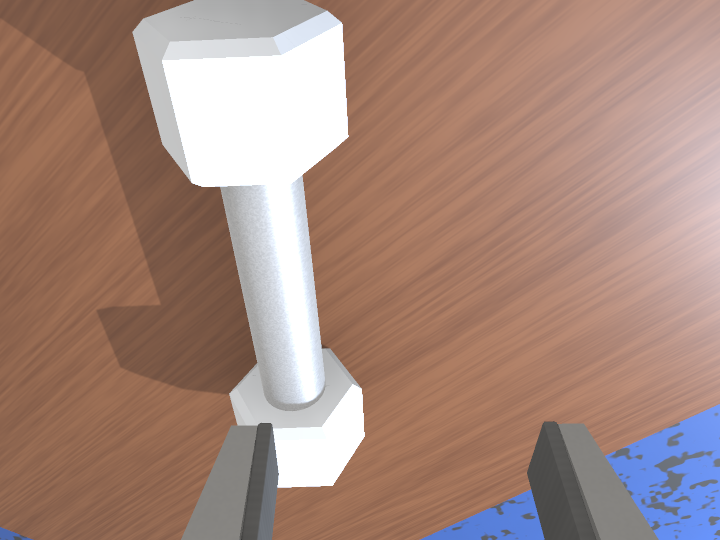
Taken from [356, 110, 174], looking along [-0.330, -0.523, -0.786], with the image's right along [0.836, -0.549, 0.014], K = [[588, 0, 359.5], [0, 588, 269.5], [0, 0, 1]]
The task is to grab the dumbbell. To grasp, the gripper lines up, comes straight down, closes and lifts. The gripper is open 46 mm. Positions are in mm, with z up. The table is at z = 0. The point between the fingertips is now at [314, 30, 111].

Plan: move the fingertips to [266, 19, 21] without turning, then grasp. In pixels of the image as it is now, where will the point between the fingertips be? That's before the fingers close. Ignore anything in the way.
[278, 283]

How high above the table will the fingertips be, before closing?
21 mm

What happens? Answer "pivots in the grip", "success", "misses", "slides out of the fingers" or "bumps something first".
success

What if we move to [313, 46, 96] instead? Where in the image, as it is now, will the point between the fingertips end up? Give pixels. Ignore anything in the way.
[348, 335]
